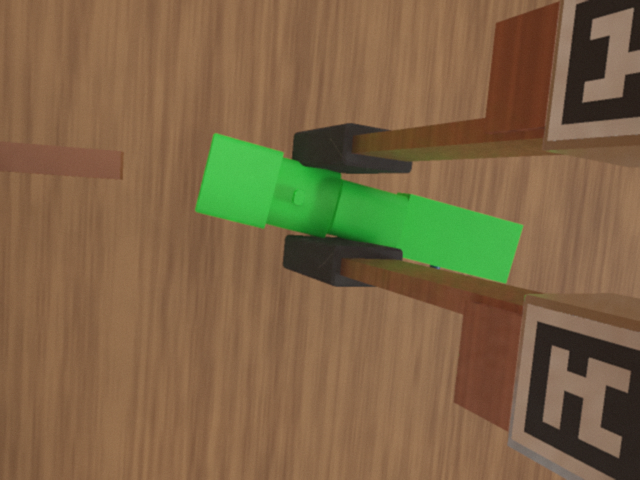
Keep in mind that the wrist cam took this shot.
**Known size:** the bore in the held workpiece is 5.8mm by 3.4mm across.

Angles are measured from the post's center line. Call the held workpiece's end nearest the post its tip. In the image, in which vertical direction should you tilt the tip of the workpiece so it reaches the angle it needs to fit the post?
Down

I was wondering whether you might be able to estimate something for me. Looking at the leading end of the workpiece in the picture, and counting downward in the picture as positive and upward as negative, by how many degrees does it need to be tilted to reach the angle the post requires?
+11°

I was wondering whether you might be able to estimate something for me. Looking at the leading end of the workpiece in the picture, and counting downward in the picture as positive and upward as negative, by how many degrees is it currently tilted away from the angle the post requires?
-11°
